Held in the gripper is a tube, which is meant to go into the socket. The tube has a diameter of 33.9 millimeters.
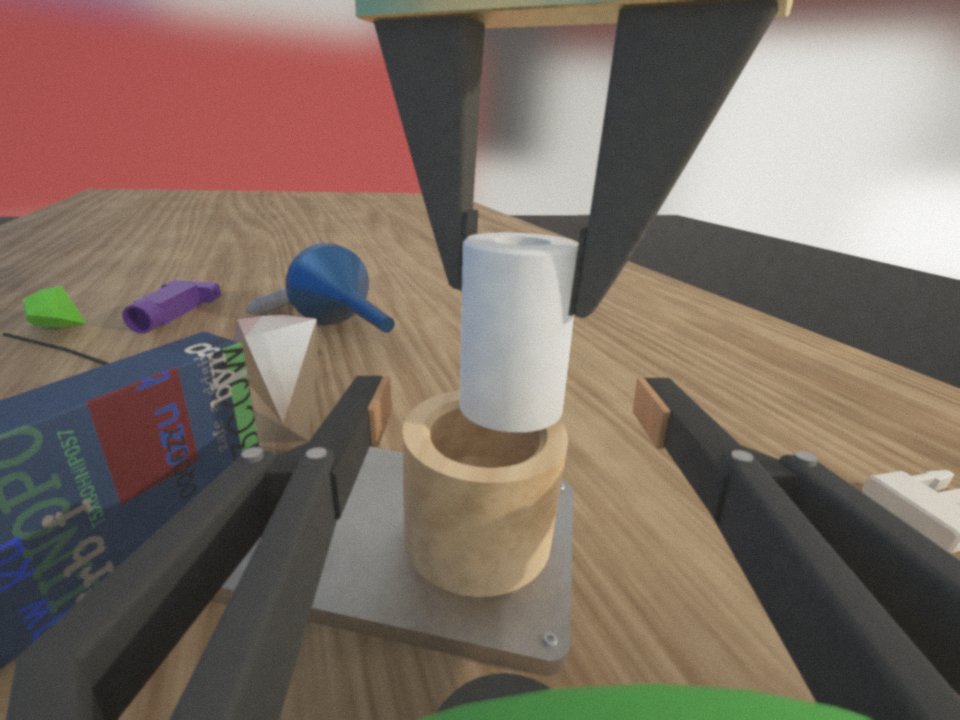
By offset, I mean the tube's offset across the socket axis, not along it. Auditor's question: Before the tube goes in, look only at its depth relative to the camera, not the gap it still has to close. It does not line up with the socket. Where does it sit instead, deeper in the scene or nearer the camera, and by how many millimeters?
Deeper in the scene, 13 mm
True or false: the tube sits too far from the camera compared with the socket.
True
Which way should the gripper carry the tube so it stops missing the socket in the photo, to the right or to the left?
It should carry it to the left.
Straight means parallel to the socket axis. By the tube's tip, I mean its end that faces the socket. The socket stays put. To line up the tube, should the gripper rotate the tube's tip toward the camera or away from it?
Rotate the tip 3° away from the camera.
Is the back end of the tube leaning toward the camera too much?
No
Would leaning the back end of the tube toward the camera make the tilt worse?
No
